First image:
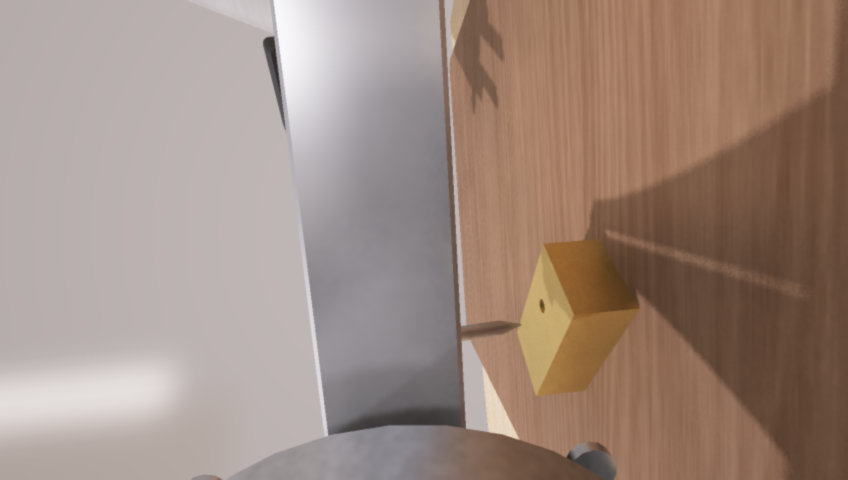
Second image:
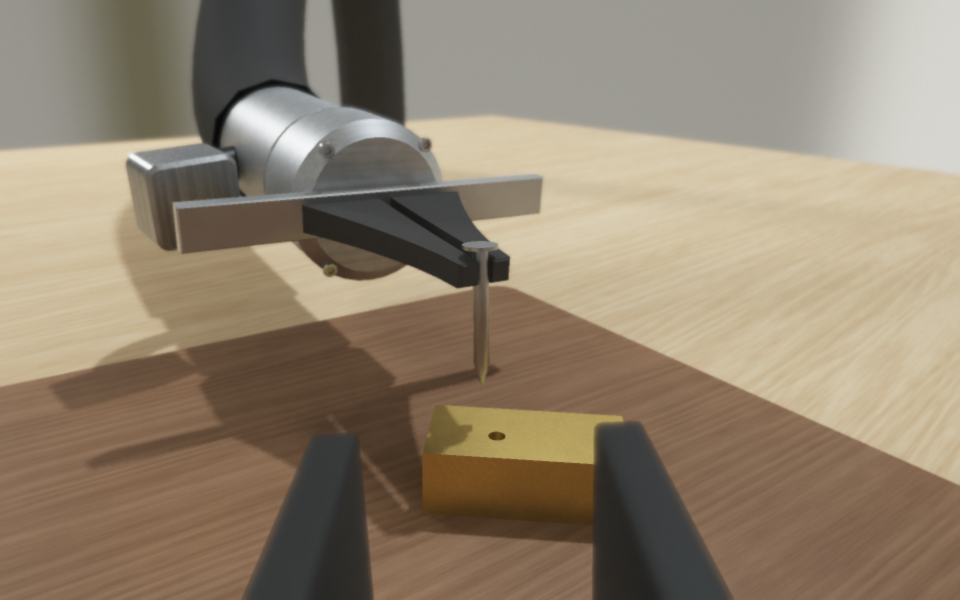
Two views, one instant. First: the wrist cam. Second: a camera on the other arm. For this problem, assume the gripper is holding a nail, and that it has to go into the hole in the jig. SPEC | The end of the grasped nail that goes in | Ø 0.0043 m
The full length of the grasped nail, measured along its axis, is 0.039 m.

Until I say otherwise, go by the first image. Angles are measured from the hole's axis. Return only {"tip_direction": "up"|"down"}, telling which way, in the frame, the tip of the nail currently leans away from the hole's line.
{"tip_direction": "up"}
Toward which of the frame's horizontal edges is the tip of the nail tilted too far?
Toward the top edge
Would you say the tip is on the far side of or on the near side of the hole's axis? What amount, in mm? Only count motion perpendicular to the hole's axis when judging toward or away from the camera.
9 mm to the near side
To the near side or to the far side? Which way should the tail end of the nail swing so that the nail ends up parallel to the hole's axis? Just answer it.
far side
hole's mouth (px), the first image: [542, 306]
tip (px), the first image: [521, 324]
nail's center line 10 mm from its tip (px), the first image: [488, 329]
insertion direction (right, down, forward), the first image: [0.99, -0.08, 0.07]
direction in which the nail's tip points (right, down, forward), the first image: [0.98, -0.10, 0.16]
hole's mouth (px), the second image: [496, 436]
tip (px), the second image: [481, 385]
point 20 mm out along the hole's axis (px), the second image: [499, 366]
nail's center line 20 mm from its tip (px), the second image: [481, 314]
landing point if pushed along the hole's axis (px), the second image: [480, 418]
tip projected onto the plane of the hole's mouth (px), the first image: [554, 321]
